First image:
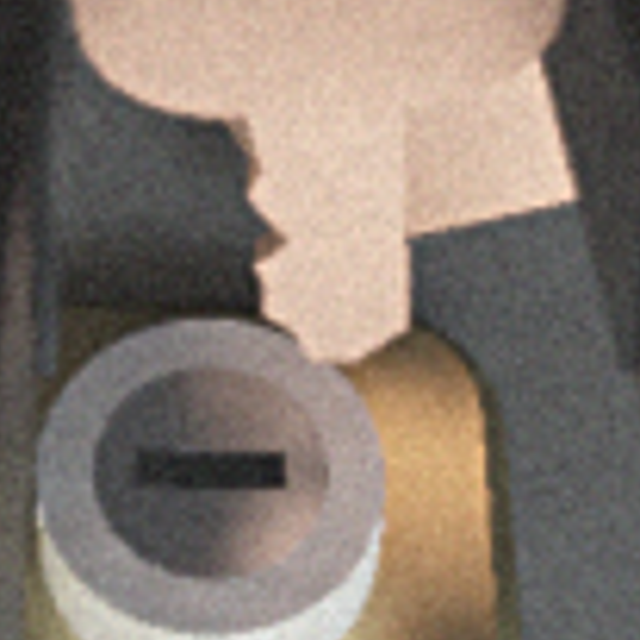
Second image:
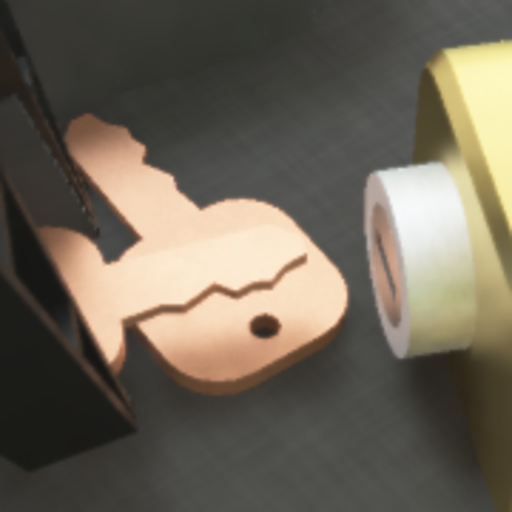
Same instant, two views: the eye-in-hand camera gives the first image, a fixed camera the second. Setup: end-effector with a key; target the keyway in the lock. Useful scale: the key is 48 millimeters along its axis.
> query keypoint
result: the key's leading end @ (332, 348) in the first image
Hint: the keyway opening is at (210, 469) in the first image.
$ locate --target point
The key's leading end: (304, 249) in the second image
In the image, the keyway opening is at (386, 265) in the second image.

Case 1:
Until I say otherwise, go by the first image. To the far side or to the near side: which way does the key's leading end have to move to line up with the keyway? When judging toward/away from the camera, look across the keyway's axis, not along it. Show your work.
The first image: tip at (332, 348), keyway at (210, 469)
The second image: tip at (304, 249), keyway at (386, 265)
Let g be the gap along the axis, d the offset away from the first image's camera, and s the offset to the right in the first image
s ≈ 7.0 mm
In the first image it looks 7.3 mm out along the axis: 0.49 g + 0.87 d - 0.04 s = 7.3
In the second image it looks 9.4 mm out along the axis: 0.98 g + 0.15 d + 0.11 s = 9.4
Solving: g = 8.2 mm, d = 4.1 mm
=> near side
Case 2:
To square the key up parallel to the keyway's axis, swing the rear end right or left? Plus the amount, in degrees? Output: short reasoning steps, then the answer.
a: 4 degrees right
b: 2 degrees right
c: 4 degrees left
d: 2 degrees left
Tip at (332, 348)
30 mm back along its center line: (318, 3)
If it were straight, that would be at (362, 30)
The difference has a component of 44.9 px left
At about 19.36 px/mm, that's 44.9 / 19.36 = 2.3 mm
Its rear end leans asin(2.3 / 30) = 4° that way, so its tip points right
=> a
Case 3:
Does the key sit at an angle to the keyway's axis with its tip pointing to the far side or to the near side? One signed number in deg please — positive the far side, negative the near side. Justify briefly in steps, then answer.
If it were straight, the key would be seen about 32° from end-on
It's seen about 36° from end-on
Its rear end leans 36 - 32 = 4° to the far side, so its tip points to the near side
=> -4
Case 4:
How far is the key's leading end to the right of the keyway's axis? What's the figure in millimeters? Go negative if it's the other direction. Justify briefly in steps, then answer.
Tip at (332, 348), keyway at (210, 469)
Gap along the axis ≈ 8.1 mm
Pushed straight in, it lands at (325, 418)
Its miss has a component of 111.9 px right
Scale that way ≈ 15.87 px/mm
Offset = 111.9 / 15.87 = 7.1 mm
=> +7.1
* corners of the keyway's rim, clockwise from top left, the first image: (134, 449), (287, 452), (287, 490), (132, 487)
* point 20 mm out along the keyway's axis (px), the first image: (215, 289)
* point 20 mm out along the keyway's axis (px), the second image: (216, 291)
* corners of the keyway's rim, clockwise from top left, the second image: (377, 227), (396, 289), (395, 304), (376, 241)
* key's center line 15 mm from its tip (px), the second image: (181, 280)
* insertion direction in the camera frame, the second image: [0.96, -0.14, 0.23]
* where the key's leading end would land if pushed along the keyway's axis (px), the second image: (370, 239)
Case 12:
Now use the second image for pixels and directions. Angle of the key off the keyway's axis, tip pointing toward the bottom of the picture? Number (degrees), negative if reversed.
-6
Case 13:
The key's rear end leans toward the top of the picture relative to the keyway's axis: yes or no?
no
